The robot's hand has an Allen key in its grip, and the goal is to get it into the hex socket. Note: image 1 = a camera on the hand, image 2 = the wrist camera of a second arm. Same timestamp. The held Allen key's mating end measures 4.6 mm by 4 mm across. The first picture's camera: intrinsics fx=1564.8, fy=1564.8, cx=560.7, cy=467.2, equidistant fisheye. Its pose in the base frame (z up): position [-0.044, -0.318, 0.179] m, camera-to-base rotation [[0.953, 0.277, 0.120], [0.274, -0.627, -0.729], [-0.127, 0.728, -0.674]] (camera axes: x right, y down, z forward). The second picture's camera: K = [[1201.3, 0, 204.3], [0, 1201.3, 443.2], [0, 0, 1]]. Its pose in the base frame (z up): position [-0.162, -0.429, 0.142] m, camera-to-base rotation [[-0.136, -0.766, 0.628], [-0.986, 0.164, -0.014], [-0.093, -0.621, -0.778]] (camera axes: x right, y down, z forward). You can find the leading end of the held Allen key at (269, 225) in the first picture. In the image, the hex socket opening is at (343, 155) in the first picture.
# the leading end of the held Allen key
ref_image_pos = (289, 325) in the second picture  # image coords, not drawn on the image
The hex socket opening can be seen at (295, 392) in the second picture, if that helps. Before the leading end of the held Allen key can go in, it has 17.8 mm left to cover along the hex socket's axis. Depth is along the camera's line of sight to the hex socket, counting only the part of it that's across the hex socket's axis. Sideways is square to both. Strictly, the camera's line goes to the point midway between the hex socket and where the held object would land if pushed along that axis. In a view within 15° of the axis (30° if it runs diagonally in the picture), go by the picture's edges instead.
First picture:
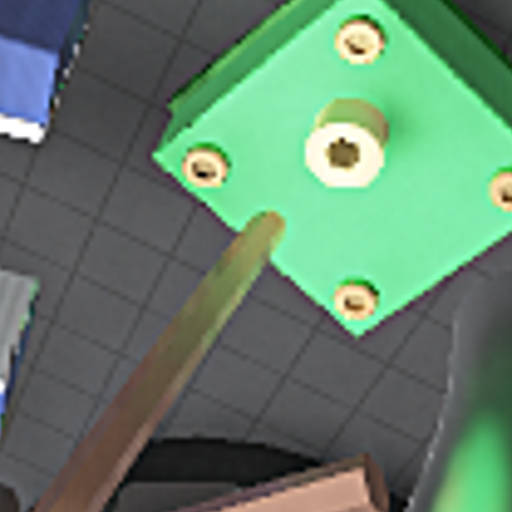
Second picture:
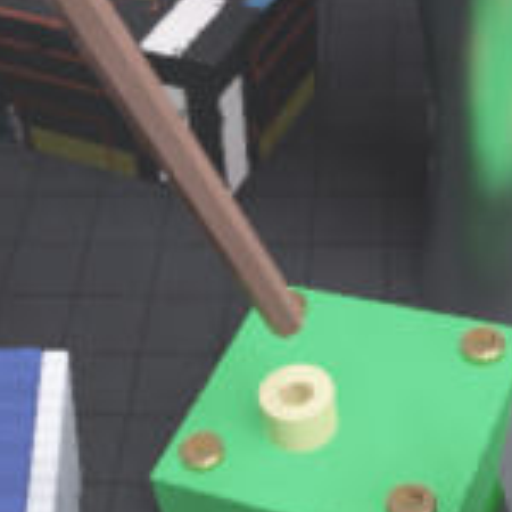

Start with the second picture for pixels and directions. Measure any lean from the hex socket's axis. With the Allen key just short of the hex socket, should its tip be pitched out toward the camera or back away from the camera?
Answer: Out toward the camera
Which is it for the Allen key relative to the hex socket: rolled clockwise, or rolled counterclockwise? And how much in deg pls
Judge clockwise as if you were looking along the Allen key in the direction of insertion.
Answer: Hard to tell from this view: somewhere between 26° clockwise and 7° counterclockwise. I'd look again from closer, or from another side.
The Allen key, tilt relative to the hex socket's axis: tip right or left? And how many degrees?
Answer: right, 15°
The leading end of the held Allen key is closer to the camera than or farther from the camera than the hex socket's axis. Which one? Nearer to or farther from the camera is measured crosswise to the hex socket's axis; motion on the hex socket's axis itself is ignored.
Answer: closer
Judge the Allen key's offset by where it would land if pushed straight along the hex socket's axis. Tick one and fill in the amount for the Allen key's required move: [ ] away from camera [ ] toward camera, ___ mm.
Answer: Away from camera, 6.1 mm
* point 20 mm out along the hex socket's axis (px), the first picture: (316, 246)
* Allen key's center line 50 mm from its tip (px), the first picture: (143, 399)
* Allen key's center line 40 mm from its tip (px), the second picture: (128, 79)
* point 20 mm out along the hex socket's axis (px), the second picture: (275, 279)
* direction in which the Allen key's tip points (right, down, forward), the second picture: [0.42, 0.50, 0.76]
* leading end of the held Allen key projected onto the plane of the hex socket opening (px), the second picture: (306, 424)
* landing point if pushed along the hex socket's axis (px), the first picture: (297, 146)
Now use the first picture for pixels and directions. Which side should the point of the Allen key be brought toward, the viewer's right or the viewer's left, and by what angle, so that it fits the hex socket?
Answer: The viewer's left, 6°
